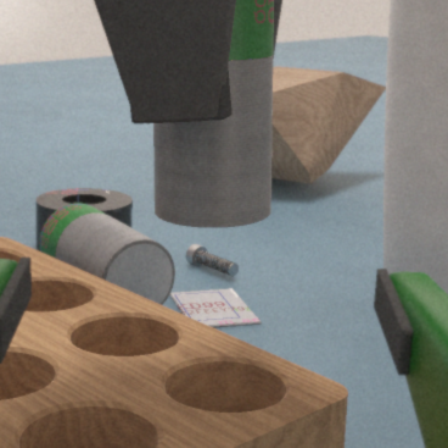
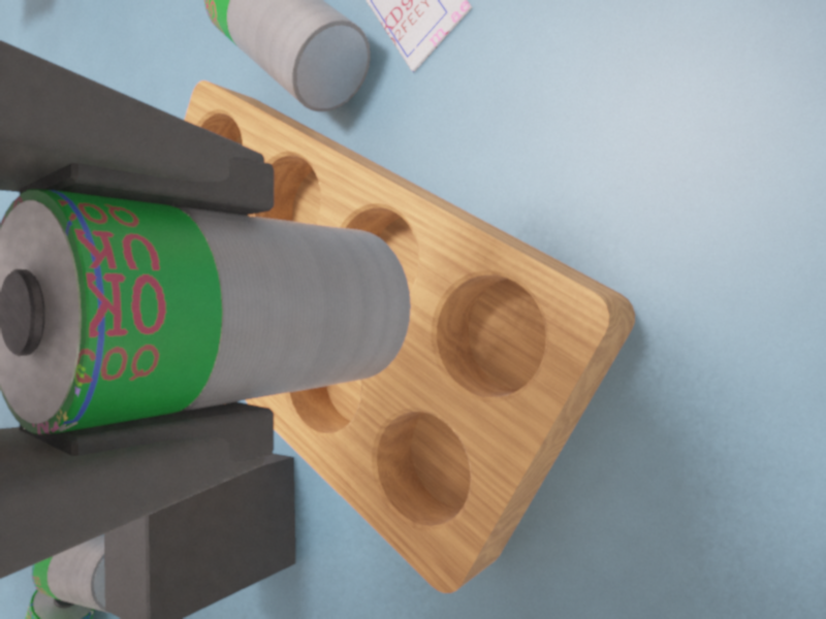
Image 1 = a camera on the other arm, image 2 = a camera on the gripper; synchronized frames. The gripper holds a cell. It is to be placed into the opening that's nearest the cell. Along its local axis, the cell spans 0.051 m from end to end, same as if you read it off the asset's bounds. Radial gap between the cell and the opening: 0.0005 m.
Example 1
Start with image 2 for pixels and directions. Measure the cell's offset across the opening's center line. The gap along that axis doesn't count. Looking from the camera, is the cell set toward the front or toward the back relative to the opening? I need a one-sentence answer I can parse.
It is set toward the back.
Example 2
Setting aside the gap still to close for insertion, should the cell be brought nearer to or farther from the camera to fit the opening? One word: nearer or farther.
nearer
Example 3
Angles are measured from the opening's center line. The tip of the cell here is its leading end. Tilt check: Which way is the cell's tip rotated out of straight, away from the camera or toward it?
The tip is rotated 2° toward the camera.
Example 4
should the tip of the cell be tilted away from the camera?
yes
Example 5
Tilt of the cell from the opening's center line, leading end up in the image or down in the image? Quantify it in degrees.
1° up
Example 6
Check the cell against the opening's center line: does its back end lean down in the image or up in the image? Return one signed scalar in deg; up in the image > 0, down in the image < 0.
-1
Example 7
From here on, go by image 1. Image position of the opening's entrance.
x=225, y=382
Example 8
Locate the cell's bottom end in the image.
x=212, y=212
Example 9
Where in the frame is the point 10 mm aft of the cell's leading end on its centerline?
x=212, y=168
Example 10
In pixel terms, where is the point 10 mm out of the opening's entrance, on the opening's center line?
x=227, y=339
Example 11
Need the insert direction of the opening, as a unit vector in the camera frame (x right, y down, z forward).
[-0.04, 0.98, 0.20]
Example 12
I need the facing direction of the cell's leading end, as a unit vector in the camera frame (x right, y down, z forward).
[-0.01, 0.98, 0.20]
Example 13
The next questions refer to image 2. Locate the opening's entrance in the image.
x=485, y=336
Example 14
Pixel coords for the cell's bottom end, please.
x=352, y=305
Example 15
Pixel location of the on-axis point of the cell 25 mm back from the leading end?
x=230, y=307
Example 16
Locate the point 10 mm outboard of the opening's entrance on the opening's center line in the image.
x=462, y=338
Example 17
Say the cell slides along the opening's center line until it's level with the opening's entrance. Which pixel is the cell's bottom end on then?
x=459, y=305
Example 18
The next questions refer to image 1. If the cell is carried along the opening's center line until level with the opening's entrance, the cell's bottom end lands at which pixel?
x=207, y=366
